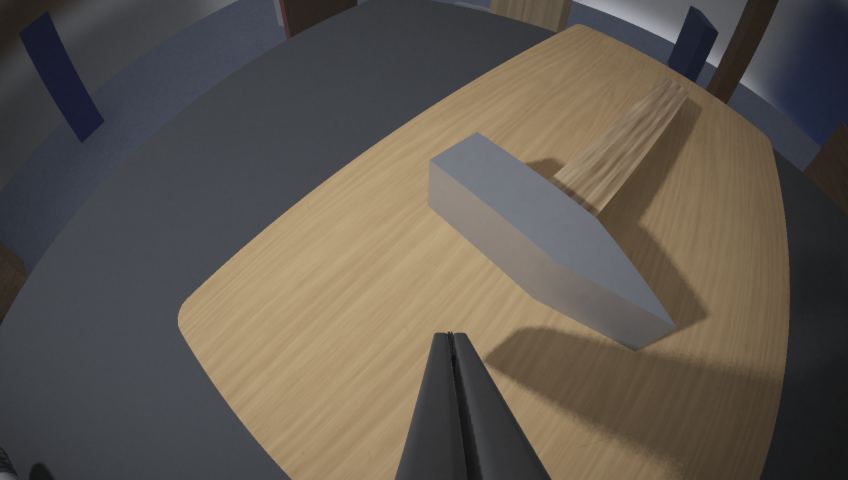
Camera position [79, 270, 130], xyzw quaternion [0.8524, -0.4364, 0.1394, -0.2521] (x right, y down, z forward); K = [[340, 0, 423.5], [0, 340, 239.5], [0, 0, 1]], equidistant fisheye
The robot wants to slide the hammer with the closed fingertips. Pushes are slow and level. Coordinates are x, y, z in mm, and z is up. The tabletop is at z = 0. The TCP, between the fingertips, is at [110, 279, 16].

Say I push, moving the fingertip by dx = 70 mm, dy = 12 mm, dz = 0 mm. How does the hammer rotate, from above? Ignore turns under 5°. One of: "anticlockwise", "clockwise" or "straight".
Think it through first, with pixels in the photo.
The push goes from [448, 348] to [511, 203].
In the photo, it goes mostly up.
The center of mass is at [549, 214].
The push's line passes left of the center of mass.
Pushing up, left of the center of mass, turns it clockwise.
Answer: clockwise
